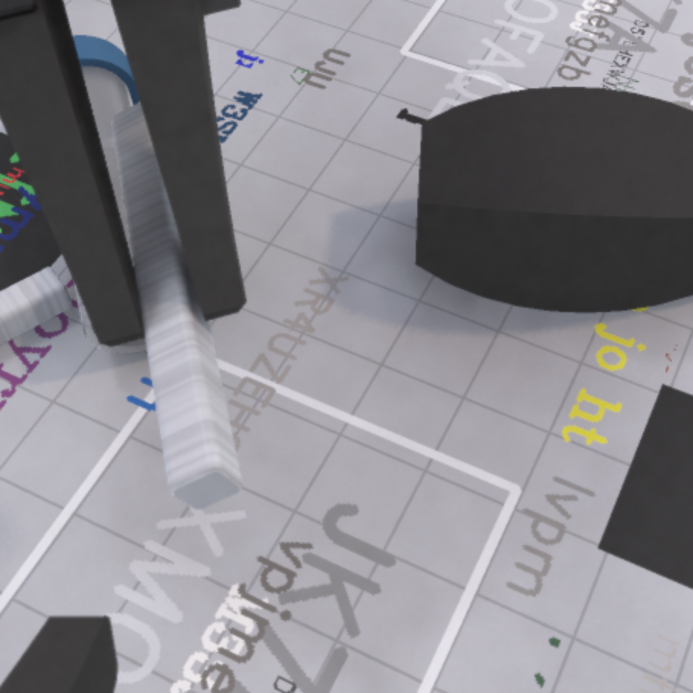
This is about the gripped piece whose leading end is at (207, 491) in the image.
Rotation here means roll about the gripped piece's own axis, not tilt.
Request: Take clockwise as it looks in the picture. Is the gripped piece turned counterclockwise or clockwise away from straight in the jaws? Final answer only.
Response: Counterclockwise

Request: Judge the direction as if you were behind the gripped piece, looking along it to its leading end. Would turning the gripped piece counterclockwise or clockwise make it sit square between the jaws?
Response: Counterclockwise

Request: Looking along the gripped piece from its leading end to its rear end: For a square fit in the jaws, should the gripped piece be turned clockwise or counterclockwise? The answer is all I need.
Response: Clockwise

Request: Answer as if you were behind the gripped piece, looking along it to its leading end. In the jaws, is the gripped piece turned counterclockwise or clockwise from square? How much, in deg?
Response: 17 deg clockwise
